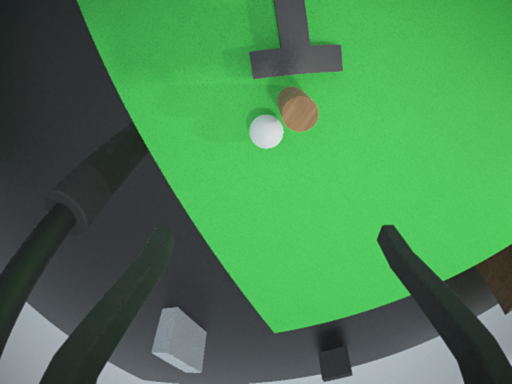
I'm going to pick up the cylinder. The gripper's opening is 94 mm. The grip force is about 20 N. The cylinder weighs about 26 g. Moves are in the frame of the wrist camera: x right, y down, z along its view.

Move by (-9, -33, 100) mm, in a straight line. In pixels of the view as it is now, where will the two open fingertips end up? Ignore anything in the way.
(201, 175) and (313, 175)

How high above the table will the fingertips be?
80 mm

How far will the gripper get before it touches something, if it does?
All the way

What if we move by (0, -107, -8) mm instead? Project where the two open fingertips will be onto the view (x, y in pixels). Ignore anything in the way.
(182, 14) and (368, 20)

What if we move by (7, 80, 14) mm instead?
(204, 362) and (361, 355)
